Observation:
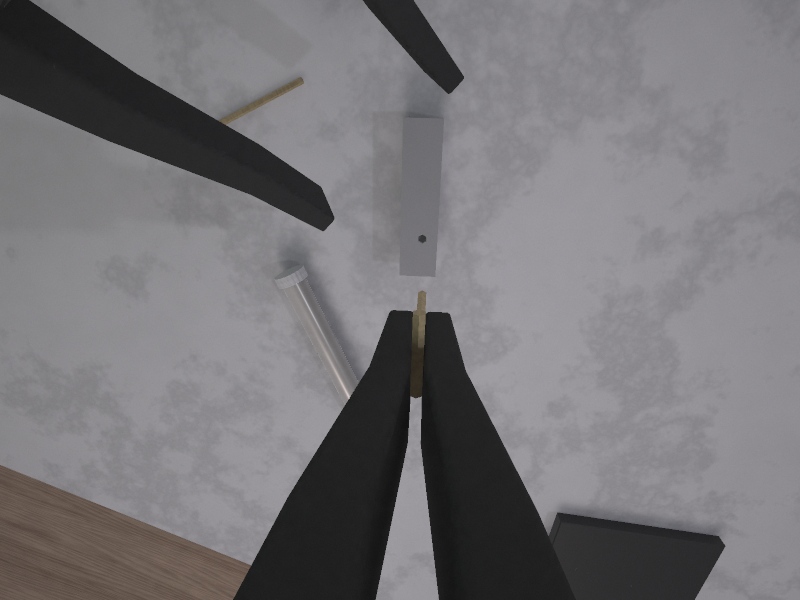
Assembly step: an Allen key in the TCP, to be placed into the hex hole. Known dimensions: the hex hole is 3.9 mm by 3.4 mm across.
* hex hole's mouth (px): [422, 238]
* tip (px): [422, 294]
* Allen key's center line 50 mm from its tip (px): [416, 381]
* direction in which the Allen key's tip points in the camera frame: [0.07, -0.40, 0.91]
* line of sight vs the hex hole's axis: 15°
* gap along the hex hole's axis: 71 mm
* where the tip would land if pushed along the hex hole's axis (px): [424, 237]
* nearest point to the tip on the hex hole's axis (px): [419, 296]
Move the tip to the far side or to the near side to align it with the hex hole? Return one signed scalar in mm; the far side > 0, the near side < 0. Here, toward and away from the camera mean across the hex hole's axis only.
1
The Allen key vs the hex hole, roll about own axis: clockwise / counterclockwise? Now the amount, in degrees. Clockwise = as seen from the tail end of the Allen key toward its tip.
Hard to tell from this view: probably between 12° clockwise and 25° counterclockwise. I'd look again from closer, or from another side.
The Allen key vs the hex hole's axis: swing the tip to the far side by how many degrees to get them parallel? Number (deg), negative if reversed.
1
